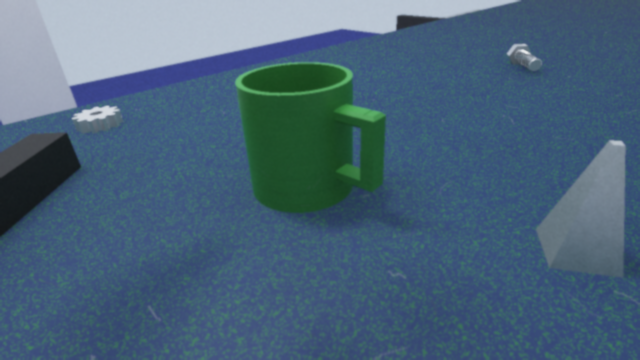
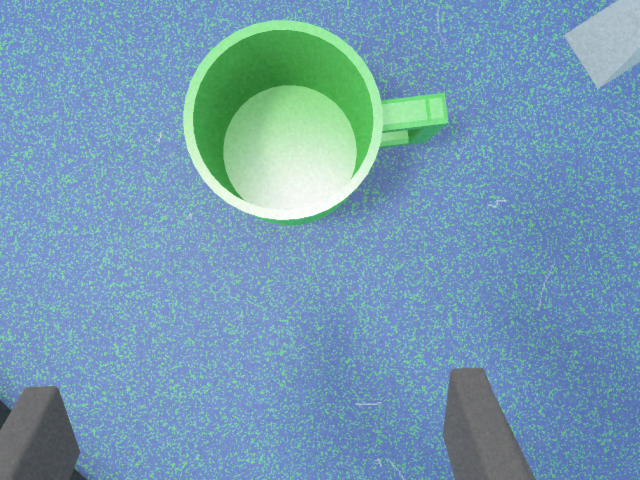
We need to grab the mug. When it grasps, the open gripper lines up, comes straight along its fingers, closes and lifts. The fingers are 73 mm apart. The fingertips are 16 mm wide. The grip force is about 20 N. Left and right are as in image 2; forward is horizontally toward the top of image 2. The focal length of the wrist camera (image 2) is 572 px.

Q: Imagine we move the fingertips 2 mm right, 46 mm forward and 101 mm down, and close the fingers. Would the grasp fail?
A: Yes.
